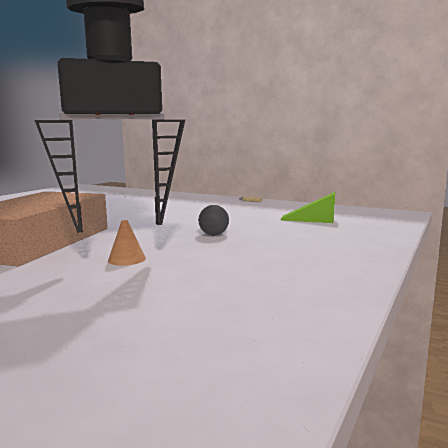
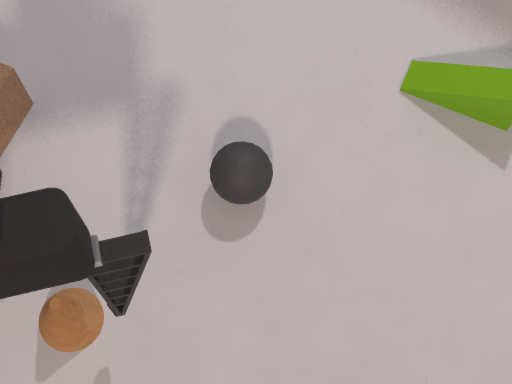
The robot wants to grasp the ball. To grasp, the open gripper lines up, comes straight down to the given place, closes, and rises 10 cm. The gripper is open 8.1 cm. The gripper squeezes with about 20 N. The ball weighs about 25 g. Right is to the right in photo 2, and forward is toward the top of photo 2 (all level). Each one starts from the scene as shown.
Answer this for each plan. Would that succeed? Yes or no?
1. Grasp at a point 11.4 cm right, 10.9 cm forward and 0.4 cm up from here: No
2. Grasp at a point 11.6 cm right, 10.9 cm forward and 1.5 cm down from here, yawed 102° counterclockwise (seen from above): Yes
